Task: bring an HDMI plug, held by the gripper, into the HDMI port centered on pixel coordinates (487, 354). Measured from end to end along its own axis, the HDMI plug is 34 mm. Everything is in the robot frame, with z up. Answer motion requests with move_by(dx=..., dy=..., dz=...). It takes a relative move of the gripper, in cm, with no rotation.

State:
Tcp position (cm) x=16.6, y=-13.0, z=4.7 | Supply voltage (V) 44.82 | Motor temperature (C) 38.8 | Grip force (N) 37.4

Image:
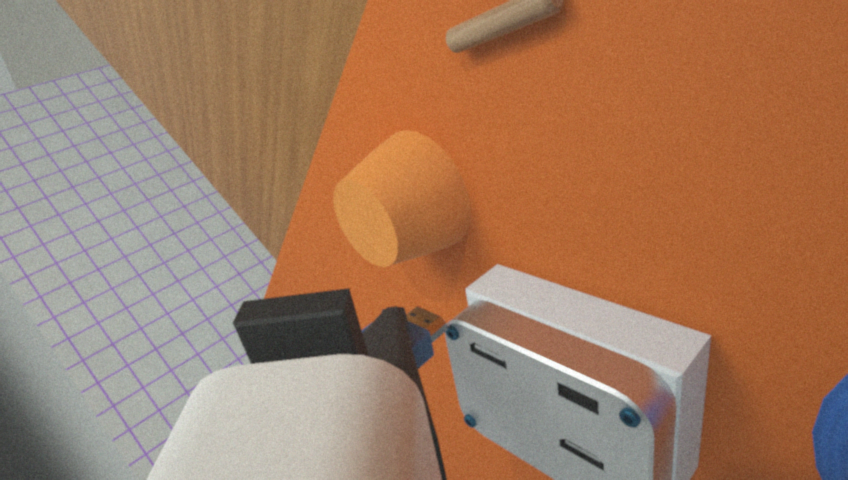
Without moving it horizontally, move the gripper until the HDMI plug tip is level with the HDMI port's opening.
move_by(dx=0.0, dy=0.0, dz=-0.3)
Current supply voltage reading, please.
44.82 V
